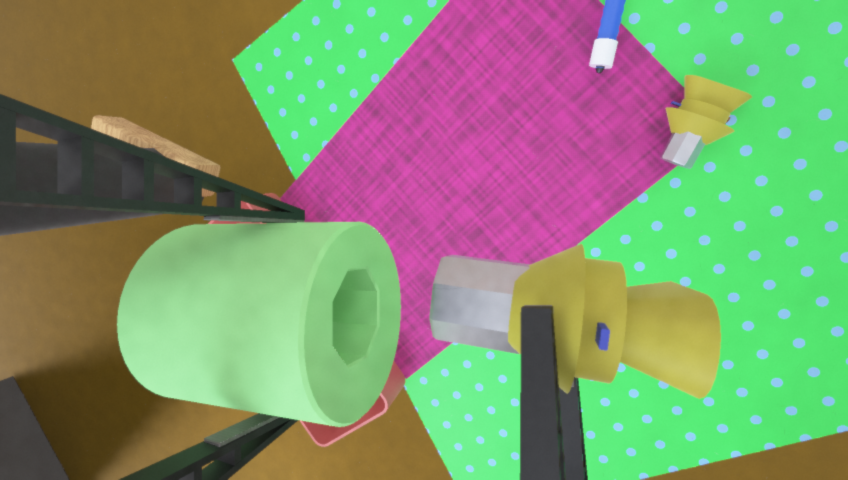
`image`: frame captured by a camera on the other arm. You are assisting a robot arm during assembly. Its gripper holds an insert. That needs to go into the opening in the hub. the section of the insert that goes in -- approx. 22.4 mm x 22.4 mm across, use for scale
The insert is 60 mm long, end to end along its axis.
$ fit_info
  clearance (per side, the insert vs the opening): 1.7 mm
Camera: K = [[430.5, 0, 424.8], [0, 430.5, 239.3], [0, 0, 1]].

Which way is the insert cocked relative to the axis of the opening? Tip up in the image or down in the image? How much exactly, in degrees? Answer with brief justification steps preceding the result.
Tip at (440, 295)
50 mm back along its center line: (637, 324)
If it were straight, that would be at (641, 304)
The difference has a component of 20.5 px down in the image
At about 4.2 px/mm, that's 20.5 / 4.2 = 4.9 mm
Its tail end leans asin(4.9 / 50) = 6° that way, so its tip points up in the image
Final answer: Up, 6°

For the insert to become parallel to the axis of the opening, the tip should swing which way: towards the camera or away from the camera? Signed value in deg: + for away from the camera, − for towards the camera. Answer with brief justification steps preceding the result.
If it were straight, the insert would be seen about 72° from end-on
It's seen about 78° from end-on
Its tail end leans 78 - 72 = 6° away from the camera, so its tip points towards the camera
Final answer: 6

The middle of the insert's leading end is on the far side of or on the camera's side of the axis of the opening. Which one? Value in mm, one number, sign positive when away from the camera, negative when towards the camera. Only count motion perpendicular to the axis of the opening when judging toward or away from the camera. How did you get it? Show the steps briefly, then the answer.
Tip at (440, 295), opening at (358, 315)
Gap along the axis ≈ 23.1 mm
Pushed straight in, it lands at (366, 291)
Its miss has a component of 6.2 px away from the camera
Scale that way ≈ 1.65 px/mm
Offset = 6.2 / 1.65 = 3.8 mm
Final answer: 3.8

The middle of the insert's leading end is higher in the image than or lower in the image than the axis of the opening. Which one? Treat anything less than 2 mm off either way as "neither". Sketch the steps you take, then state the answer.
Tip at (440, 295), opening at (358, 315)
Gap along the axis ≈ 23.1 mm
Pushed straight in, it lands at (366, 291)
Its miss has a component of 24.1 px up in the image
Scale that way ≈ 3.49 px/mm
Offset = 24.1 / 3.49 = 6.9 mm
Final answer: Higher
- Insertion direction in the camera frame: [-0.94, 0.00, 0.35]
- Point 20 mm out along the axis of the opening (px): (424, 319)
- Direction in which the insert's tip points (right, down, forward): [-0.96, -0.11, 0.26]
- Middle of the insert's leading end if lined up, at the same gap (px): (435, 320)
